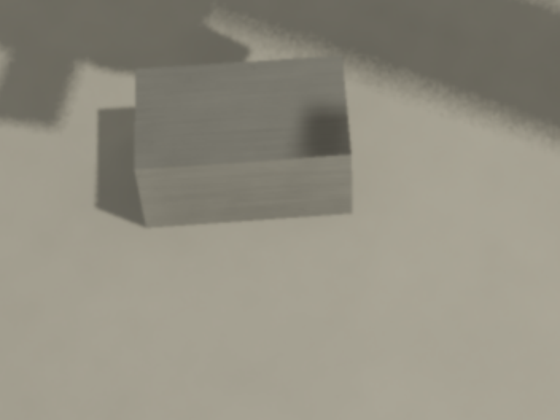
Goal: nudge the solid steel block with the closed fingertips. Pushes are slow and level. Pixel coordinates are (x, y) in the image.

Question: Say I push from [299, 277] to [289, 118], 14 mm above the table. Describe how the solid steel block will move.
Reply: It slides, and turns counterclockwise by about 45° (seen from above).
